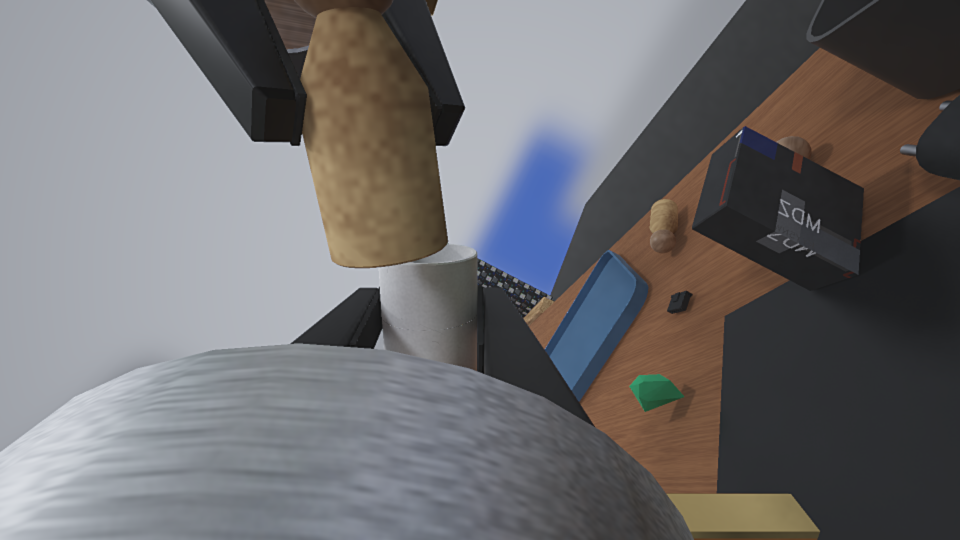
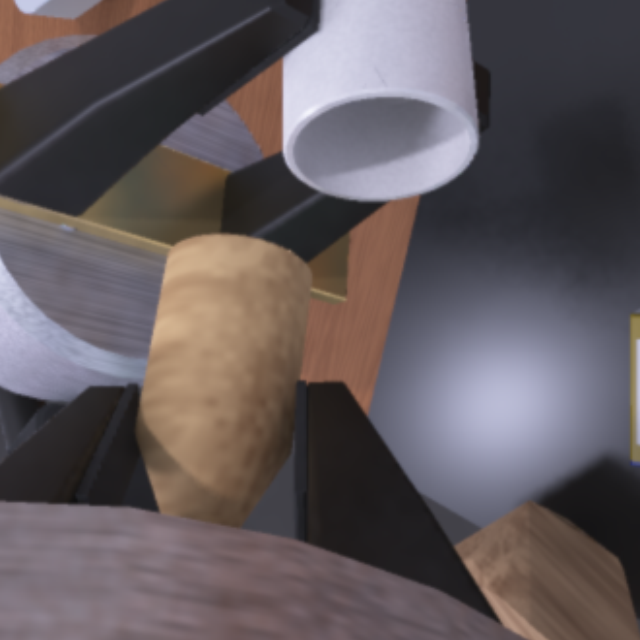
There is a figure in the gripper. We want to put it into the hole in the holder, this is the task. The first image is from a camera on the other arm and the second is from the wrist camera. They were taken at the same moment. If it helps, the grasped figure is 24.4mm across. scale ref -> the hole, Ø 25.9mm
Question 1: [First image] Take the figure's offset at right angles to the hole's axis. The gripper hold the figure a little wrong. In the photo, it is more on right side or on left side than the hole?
Left side

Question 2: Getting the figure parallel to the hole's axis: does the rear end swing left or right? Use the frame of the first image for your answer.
Right

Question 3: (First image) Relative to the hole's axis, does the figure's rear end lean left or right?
Left

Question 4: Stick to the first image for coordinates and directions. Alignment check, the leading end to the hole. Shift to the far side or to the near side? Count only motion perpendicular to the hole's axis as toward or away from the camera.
Far side

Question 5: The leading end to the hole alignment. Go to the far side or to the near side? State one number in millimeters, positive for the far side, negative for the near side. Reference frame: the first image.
30.6

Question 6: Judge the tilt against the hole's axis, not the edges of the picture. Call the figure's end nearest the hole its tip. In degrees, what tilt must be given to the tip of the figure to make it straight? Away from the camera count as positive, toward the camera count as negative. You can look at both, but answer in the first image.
-3°

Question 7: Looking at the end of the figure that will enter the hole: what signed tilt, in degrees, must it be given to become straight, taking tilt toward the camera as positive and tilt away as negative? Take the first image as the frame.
3°
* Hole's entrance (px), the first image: [428, 252]
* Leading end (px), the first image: [391, 250]
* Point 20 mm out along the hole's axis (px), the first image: [425, 181]
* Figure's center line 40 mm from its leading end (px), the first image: [353, 37]
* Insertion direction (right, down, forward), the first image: [0.00, 0.97, 0.26]
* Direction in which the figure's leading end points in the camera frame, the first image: [0.10, 0.94, 0.33]
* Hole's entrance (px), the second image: [381, 152]
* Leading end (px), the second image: [241, 267]
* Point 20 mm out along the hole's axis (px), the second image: [387, 276]
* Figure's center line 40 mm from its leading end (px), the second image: [204, 504]
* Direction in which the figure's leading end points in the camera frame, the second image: [0.09, -0.93, 0.34]
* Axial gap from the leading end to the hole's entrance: 7.4 mm
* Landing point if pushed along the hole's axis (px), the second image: [241, 228]
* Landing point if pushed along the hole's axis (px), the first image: [393, 283]
